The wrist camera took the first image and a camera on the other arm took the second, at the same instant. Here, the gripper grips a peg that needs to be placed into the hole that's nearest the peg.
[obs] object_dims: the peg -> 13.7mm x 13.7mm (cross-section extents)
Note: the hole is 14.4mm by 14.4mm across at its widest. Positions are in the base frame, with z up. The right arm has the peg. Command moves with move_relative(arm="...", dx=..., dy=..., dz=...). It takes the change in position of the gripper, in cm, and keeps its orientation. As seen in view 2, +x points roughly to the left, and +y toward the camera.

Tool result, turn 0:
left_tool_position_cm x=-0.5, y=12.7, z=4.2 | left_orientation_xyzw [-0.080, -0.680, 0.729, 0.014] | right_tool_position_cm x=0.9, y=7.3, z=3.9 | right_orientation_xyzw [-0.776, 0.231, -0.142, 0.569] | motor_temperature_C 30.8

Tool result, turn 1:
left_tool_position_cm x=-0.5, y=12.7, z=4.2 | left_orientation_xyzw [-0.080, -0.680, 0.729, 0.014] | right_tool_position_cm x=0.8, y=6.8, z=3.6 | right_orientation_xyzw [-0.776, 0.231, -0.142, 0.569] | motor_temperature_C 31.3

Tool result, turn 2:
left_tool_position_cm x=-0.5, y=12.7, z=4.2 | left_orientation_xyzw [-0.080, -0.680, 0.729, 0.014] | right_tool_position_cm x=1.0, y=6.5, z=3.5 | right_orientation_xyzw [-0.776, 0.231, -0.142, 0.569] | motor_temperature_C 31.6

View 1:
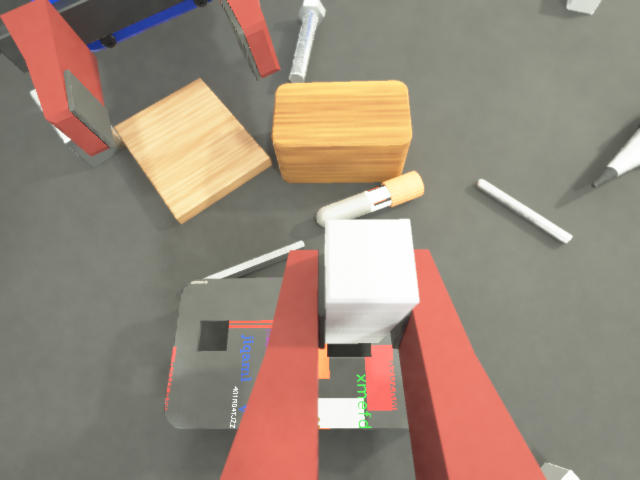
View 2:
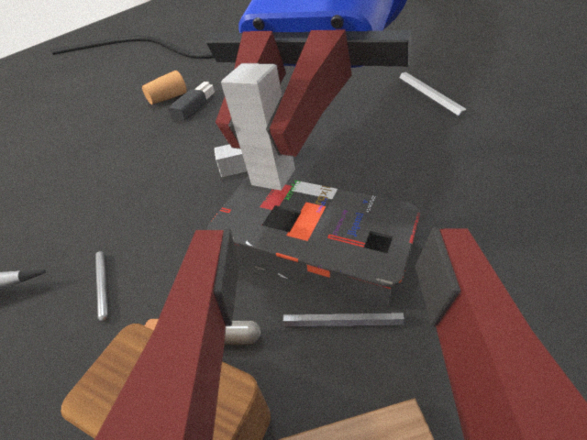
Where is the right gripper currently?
x=1.0, y=6.5, z=3.5
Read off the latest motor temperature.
31.6 C
